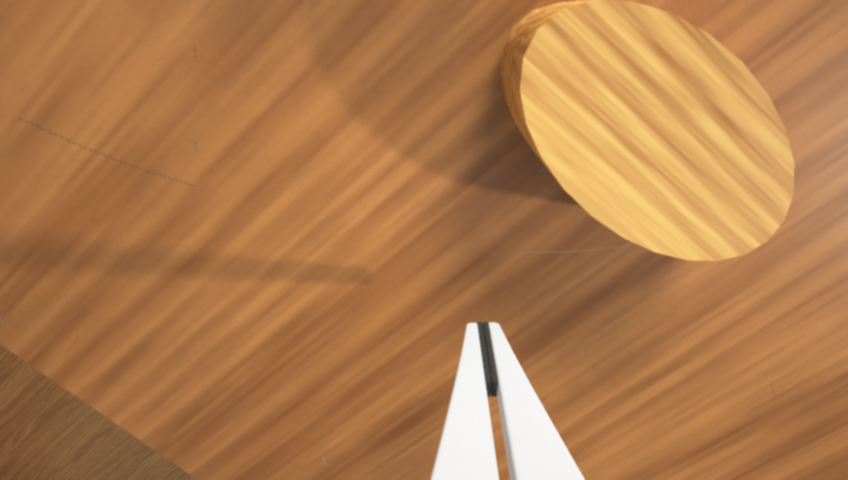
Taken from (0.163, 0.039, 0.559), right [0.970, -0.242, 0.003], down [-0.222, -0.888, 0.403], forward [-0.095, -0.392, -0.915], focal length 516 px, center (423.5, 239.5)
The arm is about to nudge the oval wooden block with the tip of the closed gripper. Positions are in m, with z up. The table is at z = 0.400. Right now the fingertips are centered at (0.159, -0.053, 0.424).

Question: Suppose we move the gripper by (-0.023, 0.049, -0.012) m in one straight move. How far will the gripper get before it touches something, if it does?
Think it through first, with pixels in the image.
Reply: Path of the gripper's tip: (482, 328) to (368, 185)
Height above the table: 0.024 m to 0.011 m
Nothing is in the way.
Answer: All the way
